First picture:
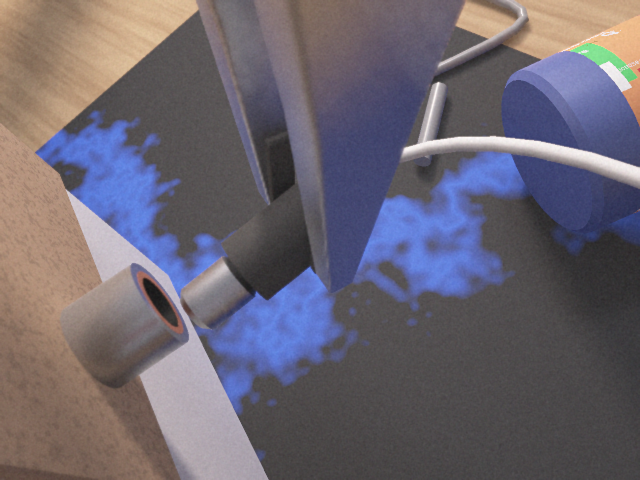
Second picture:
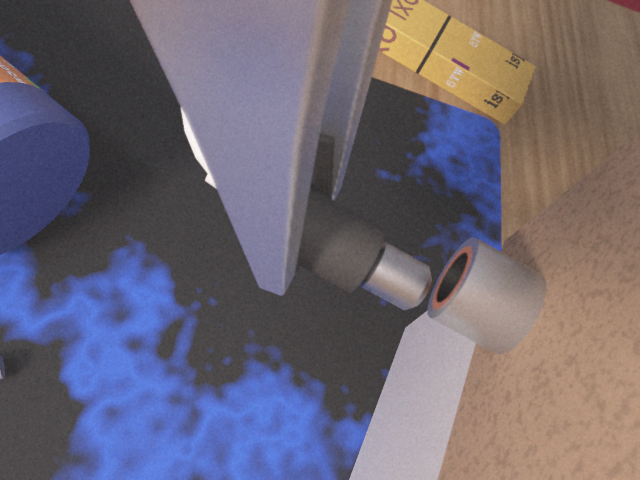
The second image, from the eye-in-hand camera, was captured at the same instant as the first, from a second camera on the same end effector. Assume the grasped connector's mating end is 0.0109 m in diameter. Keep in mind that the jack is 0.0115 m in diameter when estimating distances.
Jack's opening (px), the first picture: (160, 302)
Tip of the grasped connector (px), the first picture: (192, 313)
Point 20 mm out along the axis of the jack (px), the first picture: (247, 244)
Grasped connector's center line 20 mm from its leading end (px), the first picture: (267, 253)
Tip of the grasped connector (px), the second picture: (421, 291)
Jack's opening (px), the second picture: (451, 277)
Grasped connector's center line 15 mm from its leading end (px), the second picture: (361, 258)
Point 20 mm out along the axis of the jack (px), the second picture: (364, 229)
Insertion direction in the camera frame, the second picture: [0.88, 0.48, 0.03]
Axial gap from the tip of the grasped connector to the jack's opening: 2.1 mm
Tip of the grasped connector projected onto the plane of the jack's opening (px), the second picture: (430, 295)
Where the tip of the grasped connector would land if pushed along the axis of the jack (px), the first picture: (183, 319)

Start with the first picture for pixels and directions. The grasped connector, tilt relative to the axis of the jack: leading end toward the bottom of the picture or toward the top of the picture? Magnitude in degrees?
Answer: 5° down

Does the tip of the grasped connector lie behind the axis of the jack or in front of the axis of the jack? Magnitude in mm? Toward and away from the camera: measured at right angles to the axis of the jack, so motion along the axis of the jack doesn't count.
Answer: 7.9 mm behind

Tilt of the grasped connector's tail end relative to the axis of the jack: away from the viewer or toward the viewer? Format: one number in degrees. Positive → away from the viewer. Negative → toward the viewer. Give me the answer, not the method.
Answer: -2

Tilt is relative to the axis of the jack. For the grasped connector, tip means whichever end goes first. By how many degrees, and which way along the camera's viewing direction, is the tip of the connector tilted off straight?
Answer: 2° away from the camera
